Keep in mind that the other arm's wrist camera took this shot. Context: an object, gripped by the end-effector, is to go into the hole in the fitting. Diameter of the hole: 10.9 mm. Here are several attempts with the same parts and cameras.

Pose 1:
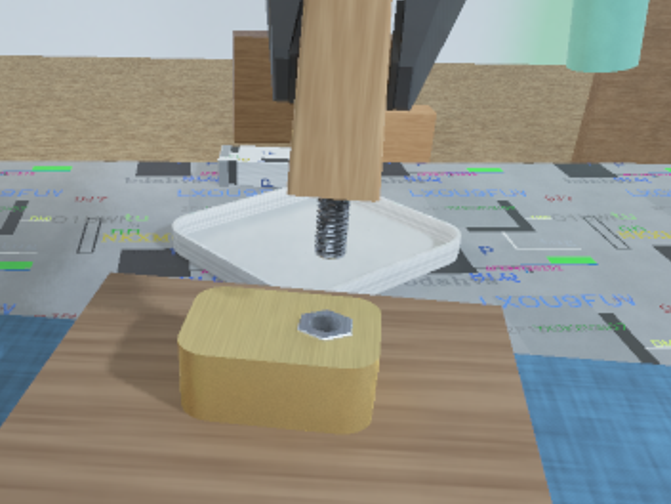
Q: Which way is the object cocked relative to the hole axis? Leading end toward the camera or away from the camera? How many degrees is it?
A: 0°

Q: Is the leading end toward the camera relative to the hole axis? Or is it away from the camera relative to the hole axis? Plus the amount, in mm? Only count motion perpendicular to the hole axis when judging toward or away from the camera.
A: Toward, 0.2 mm

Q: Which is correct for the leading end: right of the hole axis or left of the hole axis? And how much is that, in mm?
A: Left, 0.4 mm

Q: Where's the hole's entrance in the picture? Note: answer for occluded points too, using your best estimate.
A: (325, 323)

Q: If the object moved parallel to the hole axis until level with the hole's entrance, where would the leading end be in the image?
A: (324, 323)

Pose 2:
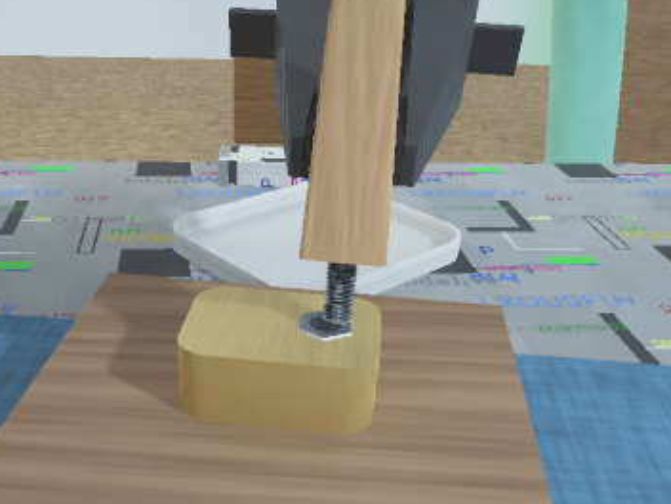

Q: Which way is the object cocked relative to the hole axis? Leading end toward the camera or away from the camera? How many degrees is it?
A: Toward, 10°

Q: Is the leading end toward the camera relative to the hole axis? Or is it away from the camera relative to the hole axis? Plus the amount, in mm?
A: Toward, 1.5 mm

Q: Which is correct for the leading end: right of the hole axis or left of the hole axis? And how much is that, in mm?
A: Right, 3.7 mm

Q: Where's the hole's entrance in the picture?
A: (325, 323)

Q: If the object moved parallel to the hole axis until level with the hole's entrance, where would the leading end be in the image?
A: (336, 326)

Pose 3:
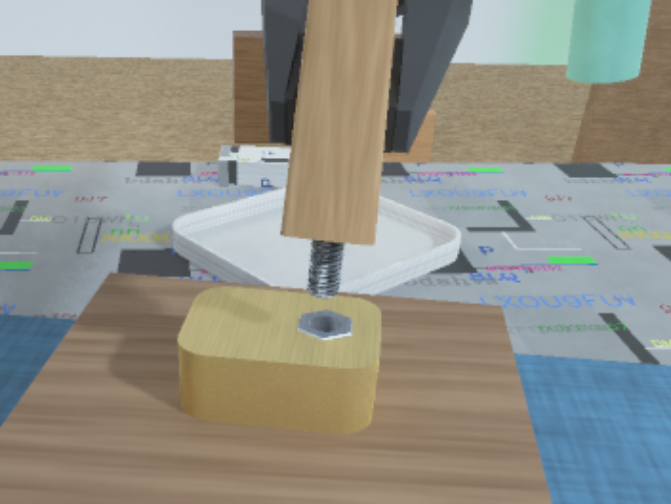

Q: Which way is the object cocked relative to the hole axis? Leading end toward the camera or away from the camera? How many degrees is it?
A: 0°

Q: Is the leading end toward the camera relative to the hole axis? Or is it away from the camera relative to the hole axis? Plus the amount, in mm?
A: Toward, 10.1 mm

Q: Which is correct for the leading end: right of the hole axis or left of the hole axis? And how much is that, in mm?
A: Left, 1.6 mm

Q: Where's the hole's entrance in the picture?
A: (325, 323)

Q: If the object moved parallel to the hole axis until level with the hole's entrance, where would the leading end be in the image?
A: (319, 338)

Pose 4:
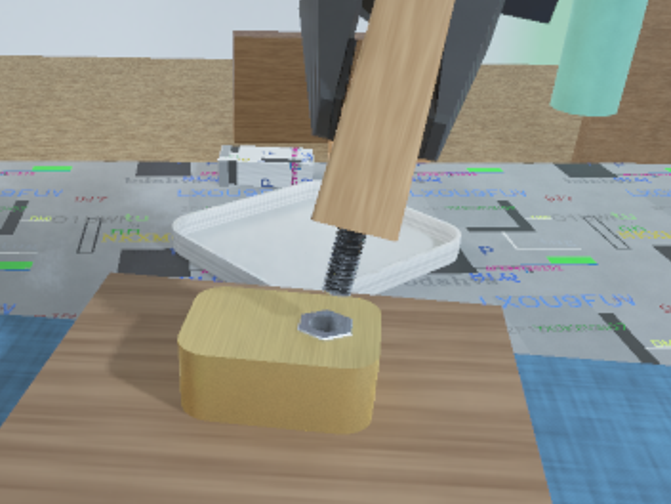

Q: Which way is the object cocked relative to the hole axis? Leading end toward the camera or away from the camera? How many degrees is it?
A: Toward, 12°

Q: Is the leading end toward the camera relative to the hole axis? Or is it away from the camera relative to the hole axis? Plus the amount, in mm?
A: Toward, 1.6 mm

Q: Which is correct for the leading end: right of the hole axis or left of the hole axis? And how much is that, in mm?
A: Right, 2.5 mm

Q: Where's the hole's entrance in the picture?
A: (325, 323)

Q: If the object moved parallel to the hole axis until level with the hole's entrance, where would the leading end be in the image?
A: (332, 326)

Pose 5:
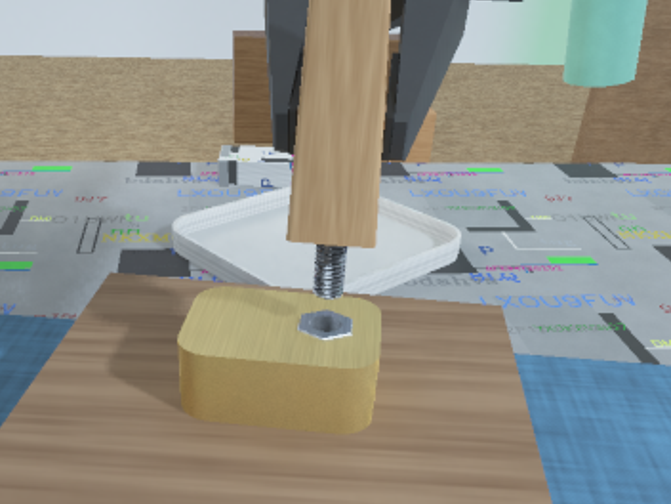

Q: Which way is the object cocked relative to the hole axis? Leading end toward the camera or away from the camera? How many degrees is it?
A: 0°

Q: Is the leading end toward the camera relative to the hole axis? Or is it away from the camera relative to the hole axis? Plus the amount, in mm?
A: 0.0 mm

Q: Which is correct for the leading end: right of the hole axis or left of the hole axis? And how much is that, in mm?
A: 0.0 mm

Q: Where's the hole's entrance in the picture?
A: (325, 323)

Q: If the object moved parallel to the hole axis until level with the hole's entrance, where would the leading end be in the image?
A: (325, 323)

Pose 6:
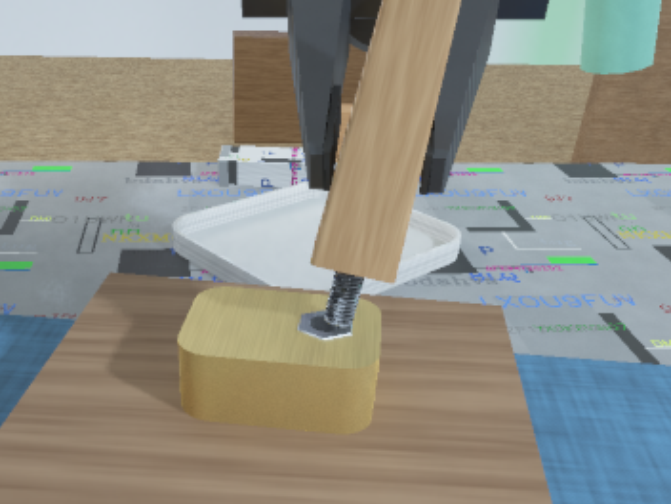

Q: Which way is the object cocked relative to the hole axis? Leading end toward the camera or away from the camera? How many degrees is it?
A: Toward, 3°

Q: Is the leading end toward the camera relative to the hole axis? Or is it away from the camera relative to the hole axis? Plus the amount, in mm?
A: Away, 0.9 mm

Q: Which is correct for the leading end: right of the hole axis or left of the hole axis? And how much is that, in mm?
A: Right, 3.9 mm

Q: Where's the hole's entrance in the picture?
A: (325, 323)

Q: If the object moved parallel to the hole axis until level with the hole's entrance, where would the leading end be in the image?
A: (337, 323)

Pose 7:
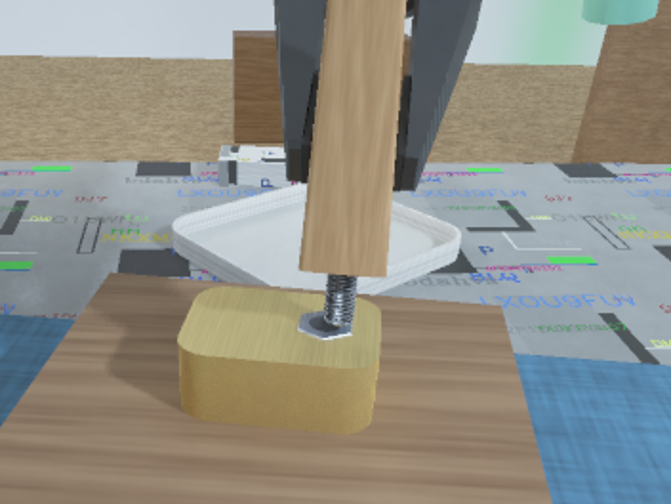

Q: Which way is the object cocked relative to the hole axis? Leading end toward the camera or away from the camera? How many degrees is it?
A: 0°

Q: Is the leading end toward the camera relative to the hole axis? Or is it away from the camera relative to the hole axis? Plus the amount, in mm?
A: Toward, 1.0 mm

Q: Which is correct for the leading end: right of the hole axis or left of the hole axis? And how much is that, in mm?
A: Right, 4.1 mm

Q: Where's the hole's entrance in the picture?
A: (325, 323)

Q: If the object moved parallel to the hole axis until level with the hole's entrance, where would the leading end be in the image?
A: (337, 326)

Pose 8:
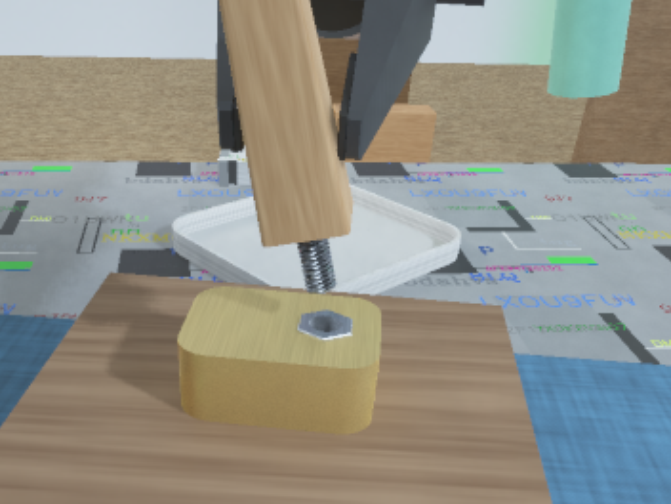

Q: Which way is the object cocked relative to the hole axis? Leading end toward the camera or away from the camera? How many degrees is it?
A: Away, 1°

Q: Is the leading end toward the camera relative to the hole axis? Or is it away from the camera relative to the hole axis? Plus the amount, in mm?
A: Away, 0.7 mm

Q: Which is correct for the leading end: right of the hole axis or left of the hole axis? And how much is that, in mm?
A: Left, 2.2 mm

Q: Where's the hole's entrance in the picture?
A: (325, 323)

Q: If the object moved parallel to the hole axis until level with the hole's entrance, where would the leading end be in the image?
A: (319, 321)
